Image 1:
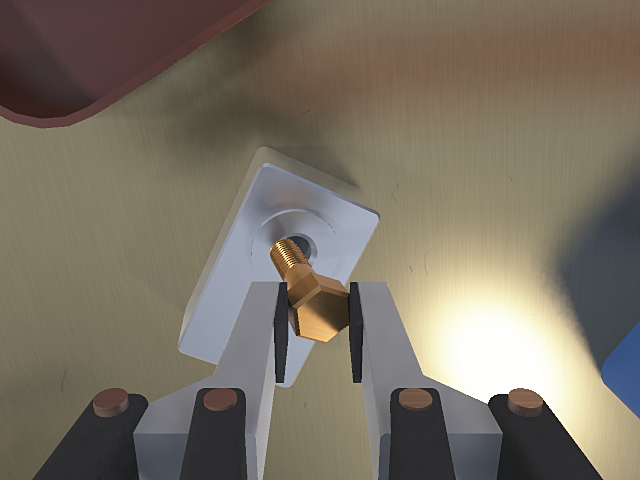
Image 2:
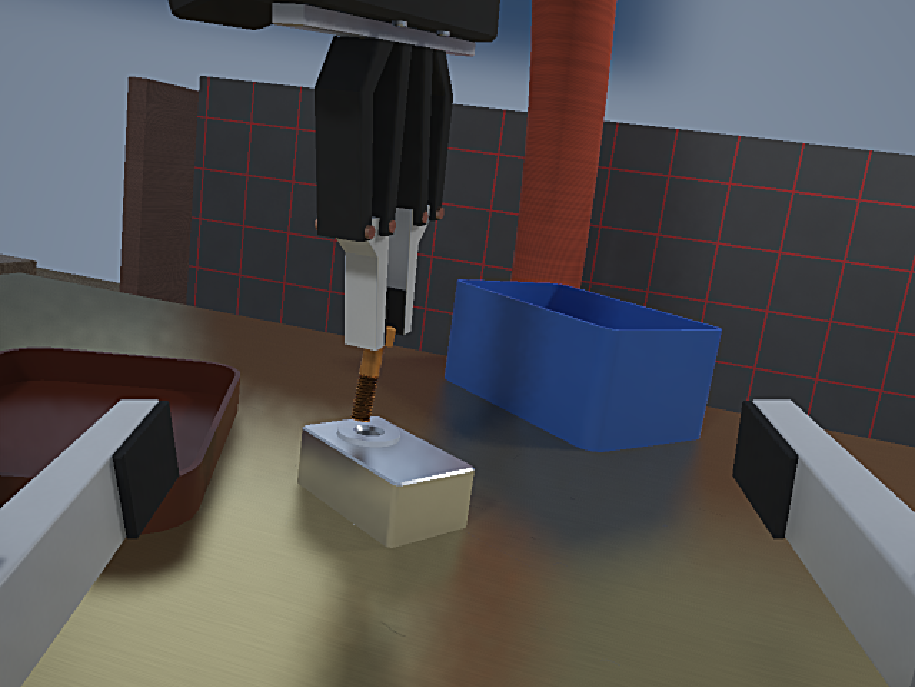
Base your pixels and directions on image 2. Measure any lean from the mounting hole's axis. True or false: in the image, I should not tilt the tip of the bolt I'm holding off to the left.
True
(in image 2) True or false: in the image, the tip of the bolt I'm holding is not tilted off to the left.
False
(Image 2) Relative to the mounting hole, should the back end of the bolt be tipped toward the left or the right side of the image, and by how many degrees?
Toward the left side, 5 degrees
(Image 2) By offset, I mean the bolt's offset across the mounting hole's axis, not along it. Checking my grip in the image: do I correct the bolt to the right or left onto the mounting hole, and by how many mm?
Right, 3.9 mm
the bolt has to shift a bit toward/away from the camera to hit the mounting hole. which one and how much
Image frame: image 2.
away, 2.0 mm
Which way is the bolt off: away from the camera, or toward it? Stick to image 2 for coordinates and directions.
toward
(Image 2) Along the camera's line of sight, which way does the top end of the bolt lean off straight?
Away from the camera
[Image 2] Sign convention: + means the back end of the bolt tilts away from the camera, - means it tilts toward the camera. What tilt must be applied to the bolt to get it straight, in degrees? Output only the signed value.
-8
